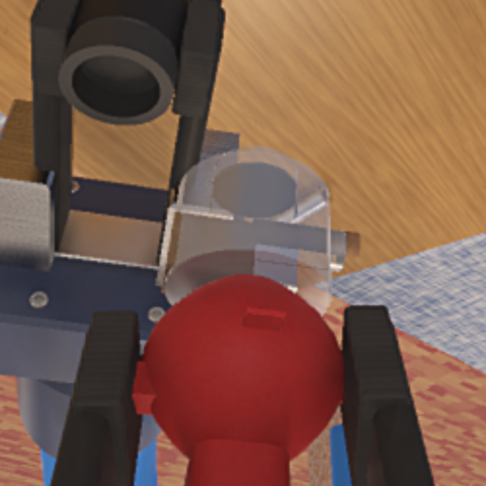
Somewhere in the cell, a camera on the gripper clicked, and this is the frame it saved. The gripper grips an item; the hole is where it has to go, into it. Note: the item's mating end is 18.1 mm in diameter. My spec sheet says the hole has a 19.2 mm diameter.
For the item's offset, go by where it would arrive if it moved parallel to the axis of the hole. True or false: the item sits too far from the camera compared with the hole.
True

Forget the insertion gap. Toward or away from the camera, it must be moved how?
Toward the camera

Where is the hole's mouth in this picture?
(116, 87)

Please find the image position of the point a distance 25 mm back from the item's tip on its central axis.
(249, 273)

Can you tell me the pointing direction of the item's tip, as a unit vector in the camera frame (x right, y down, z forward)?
[0.04, -0.71, 0.70]

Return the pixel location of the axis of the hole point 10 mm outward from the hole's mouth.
(107, 122)

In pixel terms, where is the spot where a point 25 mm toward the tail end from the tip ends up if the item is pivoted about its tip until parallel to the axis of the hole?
(249, 273)

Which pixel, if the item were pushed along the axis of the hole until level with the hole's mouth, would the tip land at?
(258, 130)

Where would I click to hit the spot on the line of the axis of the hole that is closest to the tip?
(106, 128)
